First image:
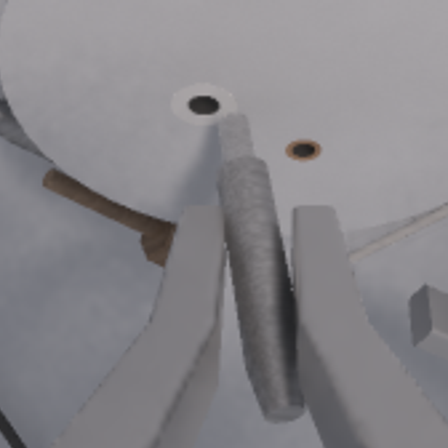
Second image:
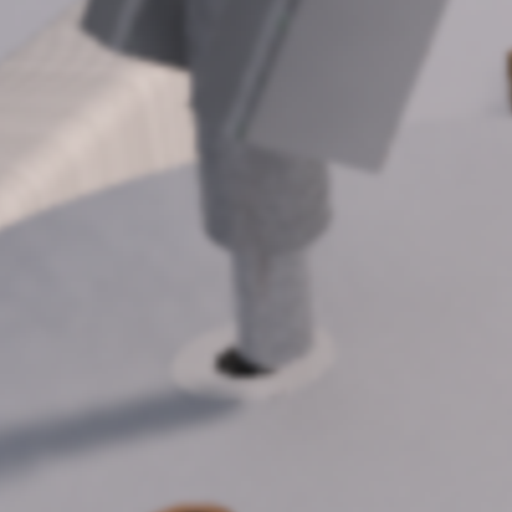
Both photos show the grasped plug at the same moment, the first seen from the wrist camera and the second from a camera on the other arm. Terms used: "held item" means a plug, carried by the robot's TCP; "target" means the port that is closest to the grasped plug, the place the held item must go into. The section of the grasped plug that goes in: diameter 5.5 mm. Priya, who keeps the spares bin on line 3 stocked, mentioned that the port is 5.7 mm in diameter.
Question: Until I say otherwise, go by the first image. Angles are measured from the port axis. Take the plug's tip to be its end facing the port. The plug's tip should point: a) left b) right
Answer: b

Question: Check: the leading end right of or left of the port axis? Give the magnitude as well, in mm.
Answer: 5.1 mm right

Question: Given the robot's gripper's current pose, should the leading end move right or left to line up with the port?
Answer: left
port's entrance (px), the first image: (203,105)
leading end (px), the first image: (232,119)
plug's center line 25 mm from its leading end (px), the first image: (255,247)
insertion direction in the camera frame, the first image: [0.00, -0.71, 0.71]
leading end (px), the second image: (276,351)
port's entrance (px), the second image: (253,359)
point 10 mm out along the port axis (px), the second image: (234,232)
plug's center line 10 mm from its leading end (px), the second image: (267,231)
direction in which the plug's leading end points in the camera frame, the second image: [0.04, 0.87, 0.50]
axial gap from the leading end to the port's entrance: 2.9 mm
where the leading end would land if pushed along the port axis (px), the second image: (281,388)
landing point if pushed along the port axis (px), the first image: (232,106)
